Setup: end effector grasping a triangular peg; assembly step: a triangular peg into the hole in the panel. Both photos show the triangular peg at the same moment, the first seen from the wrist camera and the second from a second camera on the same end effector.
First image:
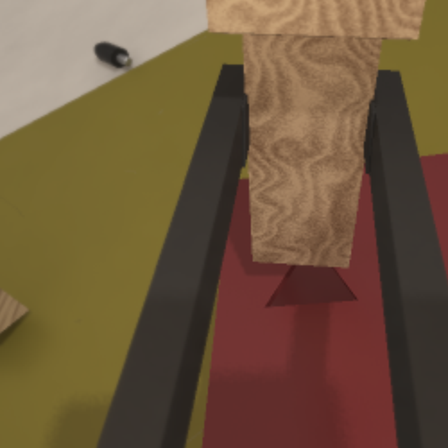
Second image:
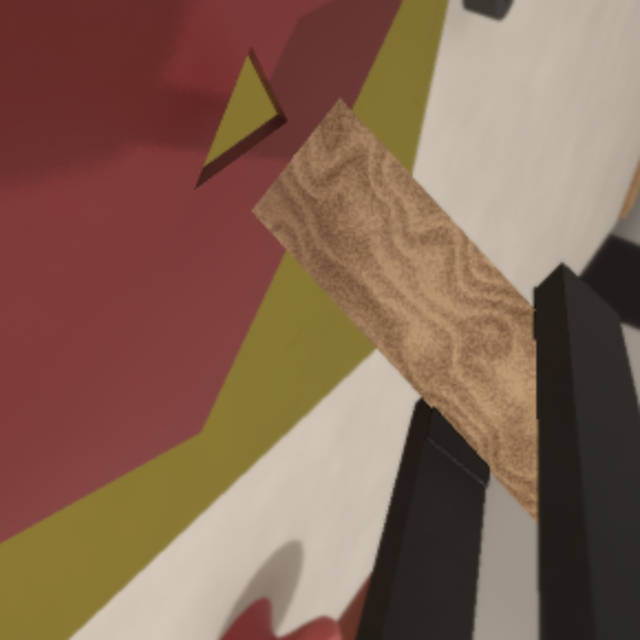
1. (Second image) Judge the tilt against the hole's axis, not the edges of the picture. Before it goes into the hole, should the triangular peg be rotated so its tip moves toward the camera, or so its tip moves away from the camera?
It should be rotated so its tip moves away from the camera.

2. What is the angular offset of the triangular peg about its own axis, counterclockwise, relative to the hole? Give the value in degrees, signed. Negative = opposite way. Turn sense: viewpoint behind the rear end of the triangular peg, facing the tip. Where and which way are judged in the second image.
-1.9

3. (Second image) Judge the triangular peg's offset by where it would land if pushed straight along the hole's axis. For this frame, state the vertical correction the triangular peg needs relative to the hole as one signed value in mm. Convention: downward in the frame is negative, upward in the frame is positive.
-1.3 mm

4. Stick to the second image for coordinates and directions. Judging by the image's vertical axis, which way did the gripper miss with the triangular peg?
Up

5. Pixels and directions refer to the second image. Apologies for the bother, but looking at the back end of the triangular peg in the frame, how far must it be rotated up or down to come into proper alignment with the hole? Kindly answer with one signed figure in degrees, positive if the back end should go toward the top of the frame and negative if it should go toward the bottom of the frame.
+13.1°

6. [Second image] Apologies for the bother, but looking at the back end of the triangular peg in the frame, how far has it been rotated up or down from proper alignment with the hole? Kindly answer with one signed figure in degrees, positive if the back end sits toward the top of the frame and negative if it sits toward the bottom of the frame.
-13.1°

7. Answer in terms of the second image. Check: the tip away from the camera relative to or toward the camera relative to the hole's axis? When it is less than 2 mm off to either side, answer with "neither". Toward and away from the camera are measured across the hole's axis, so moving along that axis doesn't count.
away

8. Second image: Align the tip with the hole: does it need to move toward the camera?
yes
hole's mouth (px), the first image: (310,280)
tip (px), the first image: (301,241)
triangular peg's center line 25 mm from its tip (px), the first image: (304,175)
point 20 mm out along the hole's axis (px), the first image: (293,233)
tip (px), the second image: (313,156)
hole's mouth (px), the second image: (245,121)
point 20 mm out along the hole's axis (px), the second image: (349,191)
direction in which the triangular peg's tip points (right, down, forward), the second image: [-0.67, -0.74, 0.02]
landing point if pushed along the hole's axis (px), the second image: (259,120)
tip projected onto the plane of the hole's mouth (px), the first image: (310,266)

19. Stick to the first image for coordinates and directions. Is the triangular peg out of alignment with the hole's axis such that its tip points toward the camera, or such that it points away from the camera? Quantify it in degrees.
away, 5.0°

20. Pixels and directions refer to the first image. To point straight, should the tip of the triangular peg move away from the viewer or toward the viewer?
toward
